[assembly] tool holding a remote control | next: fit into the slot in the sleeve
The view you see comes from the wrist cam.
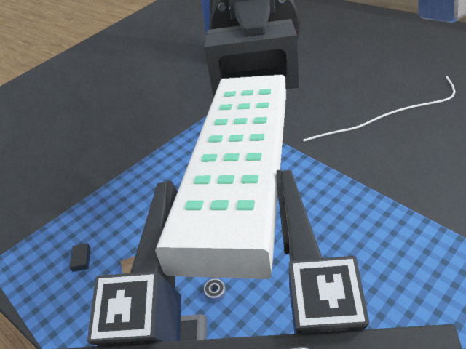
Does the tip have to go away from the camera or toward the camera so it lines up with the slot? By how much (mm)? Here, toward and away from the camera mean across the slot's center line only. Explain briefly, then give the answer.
Tip at (253, 88), slot at (253, 68)
Gap along the axis ≈ 26.6 mm
Pushed straight in, it lands at (251, 66)
Its miss has a component of 1.4 px toward the camera
Scale that way ≈ 1.8 px/mm
Offset = 1.4 / 1.8 = 0.8 mm
Answer: Away, 0.8 mm

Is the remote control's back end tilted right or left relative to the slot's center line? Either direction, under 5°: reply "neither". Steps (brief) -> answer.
Tip at (253, 88)
50 mm back along its center line: (239, 148)
If it were straight, that would be at (256, 147)
The difference has a component of 17.2 px left
At about 2.66 px/mm, that's 17.2 / 2.66 = 6.5 mm
Its back end leans asin(6.5 / 50) = 7° that way, so its tip points right
Answer: Left

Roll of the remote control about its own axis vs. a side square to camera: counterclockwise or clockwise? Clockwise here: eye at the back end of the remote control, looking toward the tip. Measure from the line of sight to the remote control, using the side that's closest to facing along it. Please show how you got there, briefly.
Across its tip, its midline runs from (221, 90) to (285, 87)
Square to the camera, that would run from (221, 81) to (284, 96)
So it's rolled about 18° counterclockwise
Answer: Counterclockwise

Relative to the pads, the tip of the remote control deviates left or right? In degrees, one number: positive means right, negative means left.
7

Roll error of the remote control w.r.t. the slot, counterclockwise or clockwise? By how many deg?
0°
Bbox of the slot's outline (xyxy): [217, 47, 287, 87]
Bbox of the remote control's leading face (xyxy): [219, 74, 286, 102]
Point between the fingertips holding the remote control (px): (225, 182)
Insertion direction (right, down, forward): [0.01, -0.61, 0.79]
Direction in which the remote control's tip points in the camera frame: [0.14, -0.62, 0.77]
